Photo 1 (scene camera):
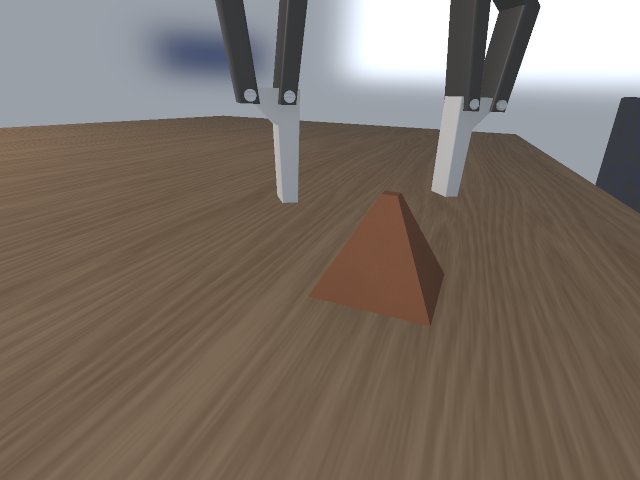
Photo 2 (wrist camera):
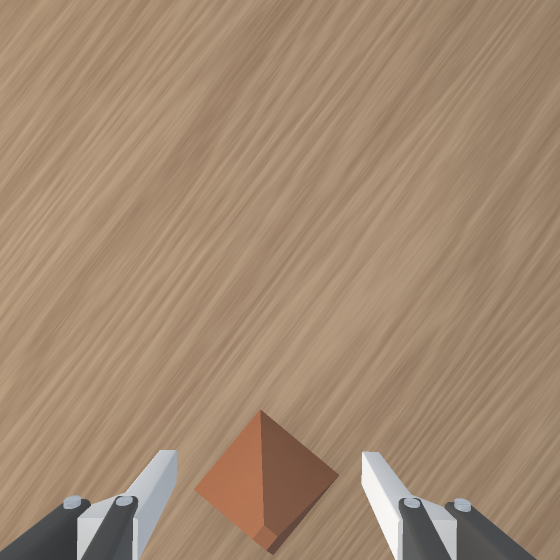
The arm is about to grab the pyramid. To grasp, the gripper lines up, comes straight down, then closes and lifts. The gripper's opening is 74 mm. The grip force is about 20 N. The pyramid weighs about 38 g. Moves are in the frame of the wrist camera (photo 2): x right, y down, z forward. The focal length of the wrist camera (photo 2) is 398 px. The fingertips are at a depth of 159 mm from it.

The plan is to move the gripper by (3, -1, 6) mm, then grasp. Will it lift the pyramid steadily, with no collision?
No

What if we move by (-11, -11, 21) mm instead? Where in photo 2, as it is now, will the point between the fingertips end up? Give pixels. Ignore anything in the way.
(246, 421)
